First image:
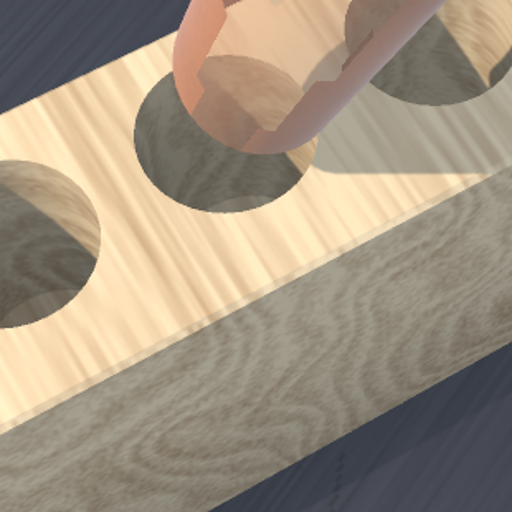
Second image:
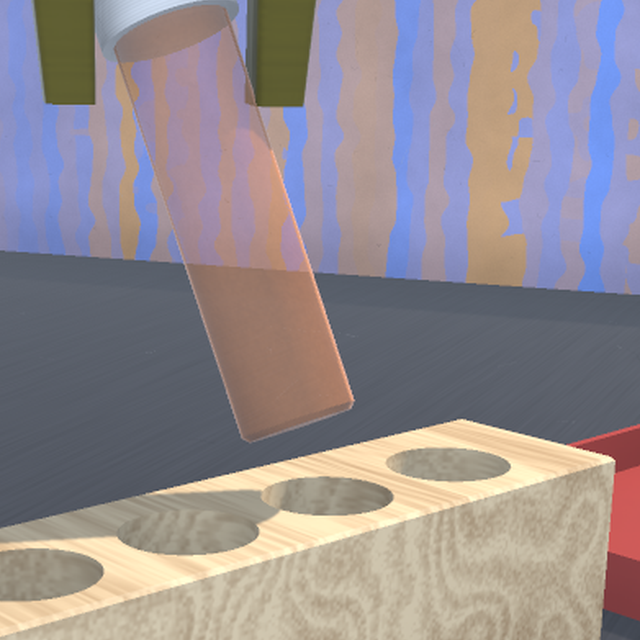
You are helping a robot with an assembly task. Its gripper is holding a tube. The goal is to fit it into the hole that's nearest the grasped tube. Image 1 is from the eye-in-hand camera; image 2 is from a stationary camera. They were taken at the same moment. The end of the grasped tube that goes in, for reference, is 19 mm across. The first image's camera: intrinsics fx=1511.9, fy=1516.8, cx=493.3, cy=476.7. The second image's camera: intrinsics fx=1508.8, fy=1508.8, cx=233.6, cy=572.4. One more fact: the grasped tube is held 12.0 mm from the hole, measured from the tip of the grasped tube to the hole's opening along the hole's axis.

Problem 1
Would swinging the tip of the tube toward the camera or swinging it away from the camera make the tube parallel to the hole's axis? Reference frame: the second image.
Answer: Away
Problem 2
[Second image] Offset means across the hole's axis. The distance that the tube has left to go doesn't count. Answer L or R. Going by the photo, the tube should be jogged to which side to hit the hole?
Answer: R
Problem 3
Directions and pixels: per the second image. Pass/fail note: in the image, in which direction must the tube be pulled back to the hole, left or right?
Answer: Right
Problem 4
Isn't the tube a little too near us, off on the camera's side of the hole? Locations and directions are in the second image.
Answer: Yes
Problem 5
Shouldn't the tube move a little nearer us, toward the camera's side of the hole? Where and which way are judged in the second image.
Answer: No
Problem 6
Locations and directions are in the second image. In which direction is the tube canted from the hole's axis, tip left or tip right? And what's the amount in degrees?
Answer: Right, 19 degrees
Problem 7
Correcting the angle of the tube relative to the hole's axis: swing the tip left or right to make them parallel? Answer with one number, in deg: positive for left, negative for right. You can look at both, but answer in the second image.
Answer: +19
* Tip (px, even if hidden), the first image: (257, 71)
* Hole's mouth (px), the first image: (226, 132)
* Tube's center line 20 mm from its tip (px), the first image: (292, 18)
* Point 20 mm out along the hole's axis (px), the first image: (205, 28)
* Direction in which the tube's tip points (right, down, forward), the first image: [-0.32, 0.01, 0.95]
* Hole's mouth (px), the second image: (327, 495)
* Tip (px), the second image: (299, 425)
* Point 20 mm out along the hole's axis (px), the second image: (329, 375)
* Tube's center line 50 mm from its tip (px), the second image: (201, 125)
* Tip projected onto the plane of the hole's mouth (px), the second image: (299, 497)
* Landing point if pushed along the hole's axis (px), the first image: (266, 130)
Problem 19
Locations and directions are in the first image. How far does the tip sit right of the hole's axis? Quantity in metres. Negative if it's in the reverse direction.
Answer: +0.005
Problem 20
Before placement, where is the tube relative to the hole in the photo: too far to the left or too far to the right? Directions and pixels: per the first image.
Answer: It's too far to the right.
